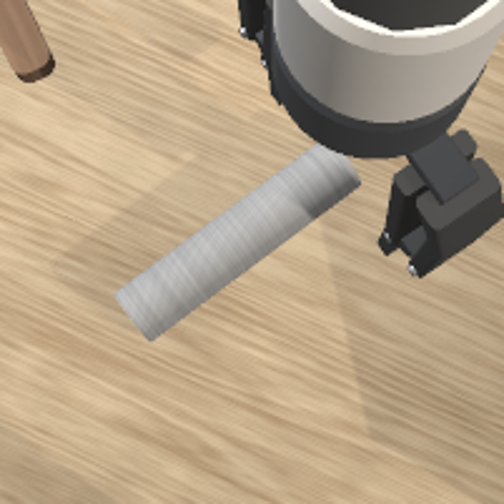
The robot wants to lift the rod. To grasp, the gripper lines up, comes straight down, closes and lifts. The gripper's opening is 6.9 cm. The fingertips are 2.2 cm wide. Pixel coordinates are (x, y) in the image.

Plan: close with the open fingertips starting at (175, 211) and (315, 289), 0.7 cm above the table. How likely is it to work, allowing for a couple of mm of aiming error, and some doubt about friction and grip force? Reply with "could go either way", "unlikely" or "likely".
likely
